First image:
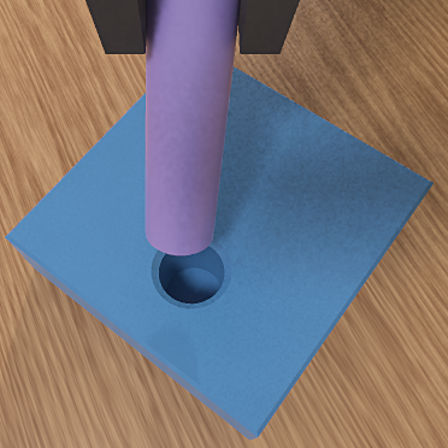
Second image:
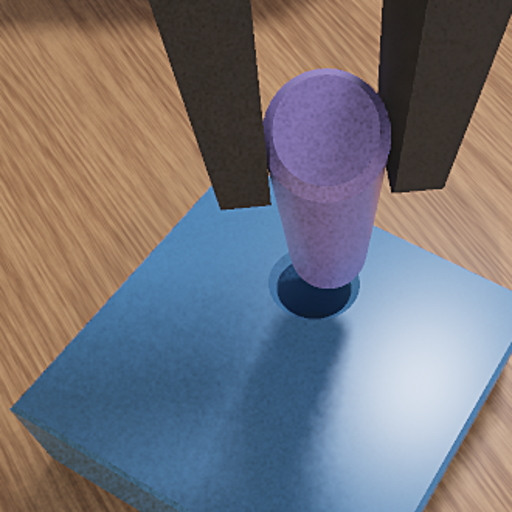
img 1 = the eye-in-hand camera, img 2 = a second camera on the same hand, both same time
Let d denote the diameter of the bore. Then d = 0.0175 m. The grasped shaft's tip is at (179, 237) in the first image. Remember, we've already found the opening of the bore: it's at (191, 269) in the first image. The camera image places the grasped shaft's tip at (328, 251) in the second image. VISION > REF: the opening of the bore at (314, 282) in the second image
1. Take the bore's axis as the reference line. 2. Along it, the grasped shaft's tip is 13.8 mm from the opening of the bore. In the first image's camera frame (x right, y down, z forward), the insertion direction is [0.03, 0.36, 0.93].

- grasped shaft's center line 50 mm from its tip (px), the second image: (326, 155)
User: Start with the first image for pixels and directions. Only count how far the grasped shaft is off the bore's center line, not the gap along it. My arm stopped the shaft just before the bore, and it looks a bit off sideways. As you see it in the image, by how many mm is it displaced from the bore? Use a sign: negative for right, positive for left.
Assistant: +2.1 mm
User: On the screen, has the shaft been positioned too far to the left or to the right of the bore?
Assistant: It has been positioned too far to the left.
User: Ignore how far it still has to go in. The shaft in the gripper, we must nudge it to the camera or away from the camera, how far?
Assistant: To the camera, 3.5 mm.
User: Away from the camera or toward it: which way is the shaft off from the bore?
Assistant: away
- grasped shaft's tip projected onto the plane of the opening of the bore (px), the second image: (326, 293)
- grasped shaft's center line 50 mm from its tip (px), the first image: (192, 13)
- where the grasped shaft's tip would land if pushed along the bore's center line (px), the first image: (182, 258)
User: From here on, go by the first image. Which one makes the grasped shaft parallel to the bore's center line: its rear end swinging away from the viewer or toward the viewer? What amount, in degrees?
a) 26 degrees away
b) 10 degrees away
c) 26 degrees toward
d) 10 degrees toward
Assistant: c
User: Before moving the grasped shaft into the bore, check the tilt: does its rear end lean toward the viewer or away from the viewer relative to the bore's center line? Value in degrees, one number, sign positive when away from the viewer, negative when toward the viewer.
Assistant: 26
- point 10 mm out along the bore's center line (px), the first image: (190, 255)
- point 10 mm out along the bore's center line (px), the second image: (314, 252)
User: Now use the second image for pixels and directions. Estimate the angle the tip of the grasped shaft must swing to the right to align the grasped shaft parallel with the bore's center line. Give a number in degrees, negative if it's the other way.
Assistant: -1
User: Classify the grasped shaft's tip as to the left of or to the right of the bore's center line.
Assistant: right
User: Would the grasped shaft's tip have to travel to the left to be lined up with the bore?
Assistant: yes
